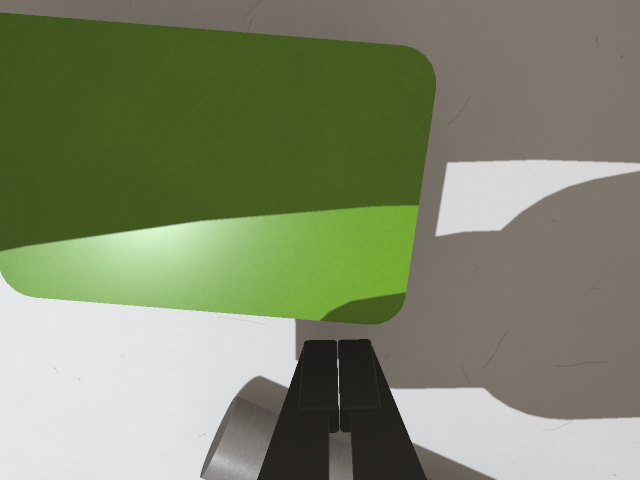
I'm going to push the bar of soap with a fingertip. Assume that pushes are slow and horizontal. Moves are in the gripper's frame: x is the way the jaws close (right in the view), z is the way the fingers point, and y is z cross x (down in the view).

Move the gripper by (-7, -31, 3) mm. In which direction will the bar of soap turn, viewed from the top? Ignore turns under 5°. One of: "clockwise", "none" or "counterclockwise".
counterclockwise

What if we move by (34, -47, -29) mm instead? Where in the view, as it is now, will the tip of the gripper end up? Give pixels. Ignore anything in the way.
(534, 223)

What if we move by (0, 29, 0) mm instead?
(339, 428)

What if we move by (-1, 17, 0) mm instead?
(336, 397)

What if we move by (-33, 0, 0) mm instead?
(218, 352)

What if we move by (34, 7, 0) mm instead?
(461, 368)
